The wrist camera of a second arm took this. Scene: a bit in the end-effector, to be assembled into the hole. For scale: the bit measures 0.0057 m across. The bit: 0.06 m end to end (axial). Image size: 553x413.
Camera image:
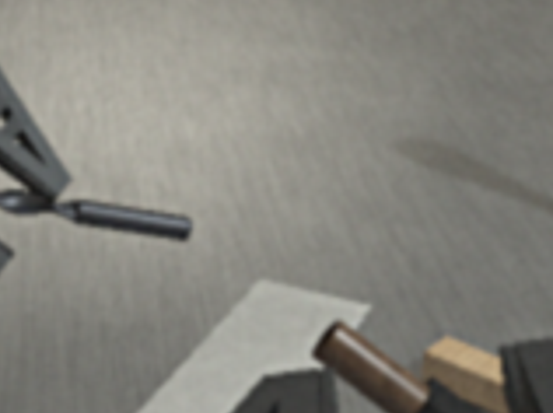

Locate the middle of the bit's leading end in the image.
[188, 229]
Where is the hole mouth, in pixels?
[325, 337]
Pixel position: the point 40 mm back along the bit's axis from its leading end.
[14, 201]
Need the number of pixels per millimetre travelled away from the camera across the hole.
0.9
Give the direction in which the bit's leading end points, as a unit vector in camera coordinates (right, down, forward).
[0.89, 0.17, 0.42]
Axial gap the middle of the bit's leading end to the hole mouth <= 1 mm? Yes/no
no
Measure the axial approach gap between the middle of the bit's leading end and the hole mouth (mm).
40.7 mm
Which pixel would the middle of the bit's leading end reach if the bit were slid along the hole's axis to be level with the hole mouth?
[327, 334]
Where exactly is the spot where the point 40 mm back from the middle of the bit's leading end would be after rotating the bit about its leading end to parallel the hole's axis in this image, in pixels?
[46, 121]
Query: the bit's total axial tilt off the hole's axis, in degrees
30°
